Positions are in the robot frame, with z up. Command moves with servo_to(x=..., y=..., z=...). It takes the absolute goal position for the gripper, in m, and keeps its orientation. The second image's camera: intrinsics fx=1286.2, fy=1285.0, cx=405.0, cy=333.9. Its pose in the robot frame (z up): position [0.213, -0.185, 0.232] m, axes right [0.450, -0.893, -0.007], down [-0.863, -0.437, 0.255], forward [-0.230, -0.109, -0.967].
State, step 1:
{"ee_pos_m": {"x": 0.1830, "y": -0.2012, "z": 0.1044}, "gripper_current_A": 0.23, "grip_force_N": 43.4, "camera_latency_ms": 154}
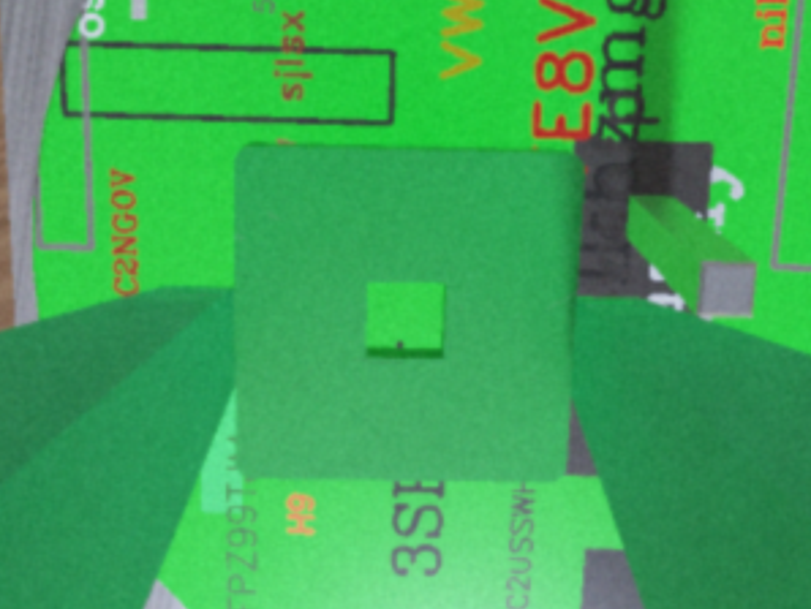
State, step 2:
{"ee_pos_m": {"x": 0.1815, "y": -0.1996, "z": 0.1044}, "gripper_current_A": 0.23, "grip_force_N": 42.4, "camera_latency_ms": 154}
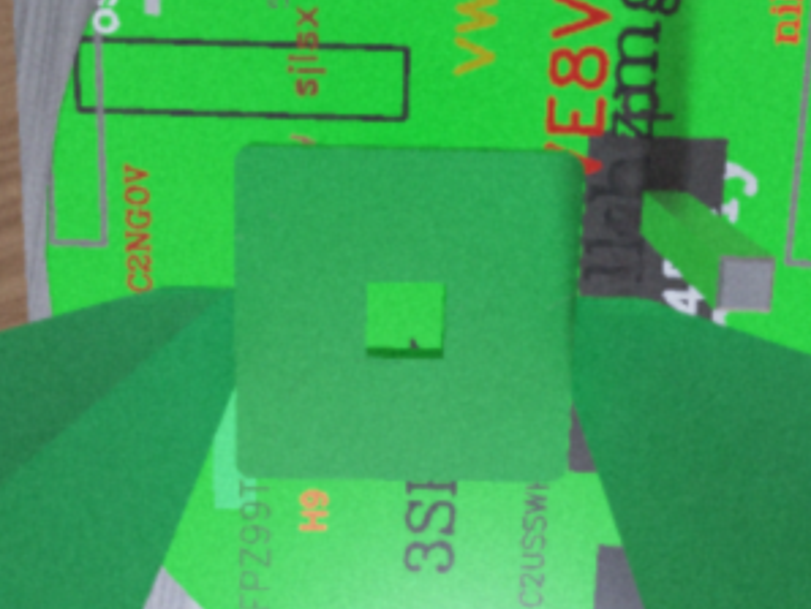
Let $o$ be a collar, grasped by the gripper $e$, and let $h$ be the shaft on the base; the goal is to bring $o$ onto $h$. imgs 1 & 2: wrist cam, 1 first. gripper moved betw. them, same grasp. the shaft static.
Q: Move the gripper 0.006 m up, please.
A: servo_to(x=0.1815, y=-0.1996, z=0.1104)

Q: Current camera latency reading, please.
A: 154 ms
